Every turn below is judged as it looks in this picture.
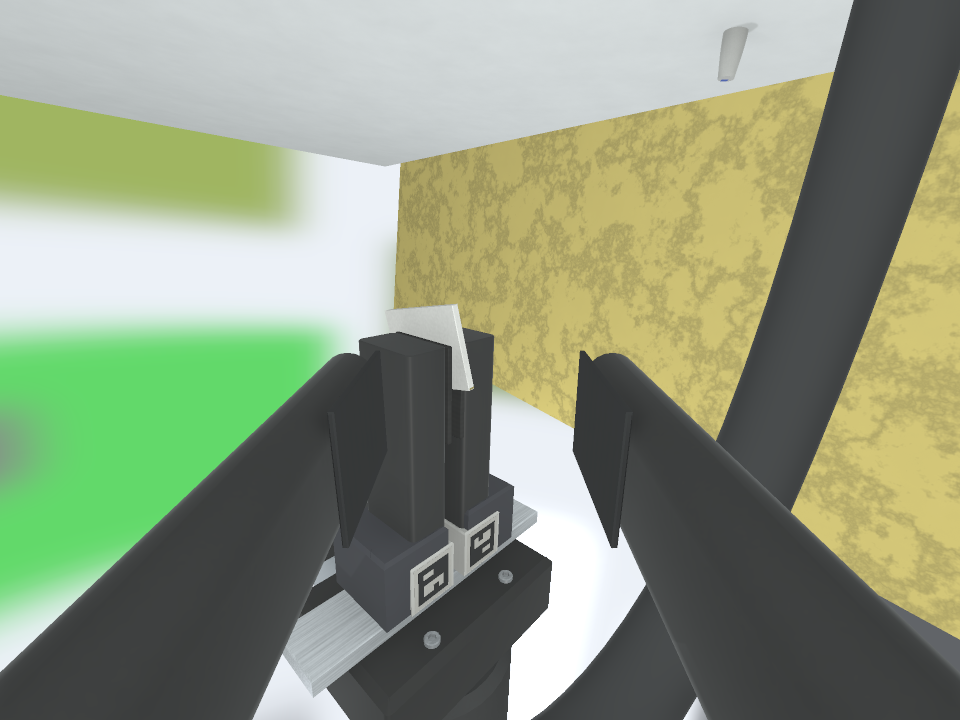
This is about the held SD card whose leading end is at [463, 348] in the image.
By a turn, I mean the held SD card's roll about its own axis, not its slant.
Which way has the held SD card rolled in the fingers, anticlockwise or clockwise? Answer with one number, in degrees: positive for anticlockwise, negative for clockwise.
6

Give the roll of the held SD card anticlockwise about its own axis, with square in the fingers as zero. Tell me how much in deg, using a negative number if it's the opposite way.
6
